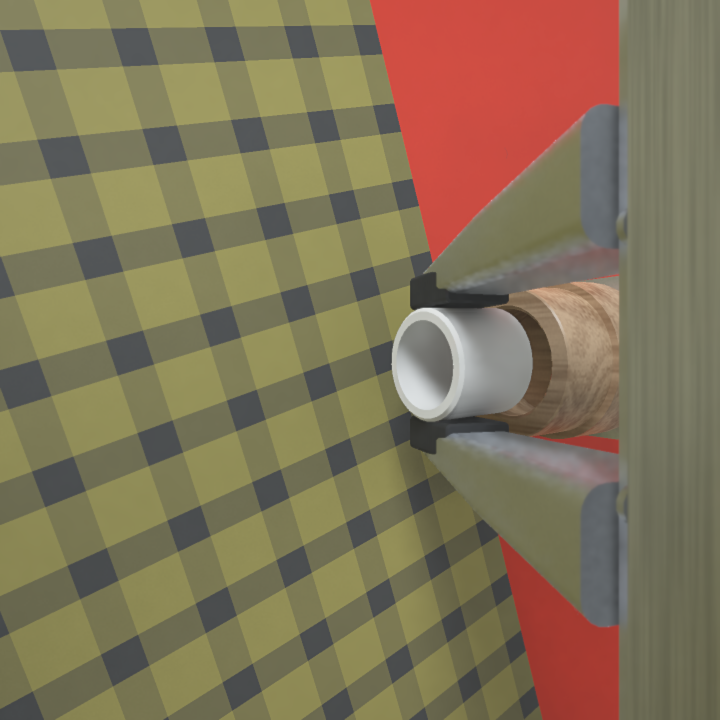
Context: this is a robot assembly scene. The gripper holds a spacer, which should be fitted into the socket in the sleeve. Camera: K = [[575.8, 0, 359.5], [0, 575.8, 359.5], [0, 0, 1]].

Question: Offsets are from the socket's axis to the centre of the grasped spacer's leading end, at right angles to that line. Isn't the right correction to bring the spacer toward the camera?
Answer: No

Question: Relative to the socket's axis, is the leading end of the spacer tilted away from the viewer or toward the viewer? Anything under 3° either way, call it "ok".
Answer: ok
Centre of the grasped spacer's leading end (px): [491, 360]
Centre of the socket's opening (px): [506, 362]
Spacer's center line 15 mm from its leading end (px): [446, 363]
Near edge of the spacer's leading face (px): [532, 358]
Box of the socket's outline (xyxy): [469, 308, 549, 416]
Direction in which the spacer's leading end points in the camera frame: [0.84, -0.05, 0.54]
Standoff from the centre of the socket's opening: 7.7 mm
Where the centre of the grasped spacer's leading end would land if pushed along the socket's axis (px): [512, 359]
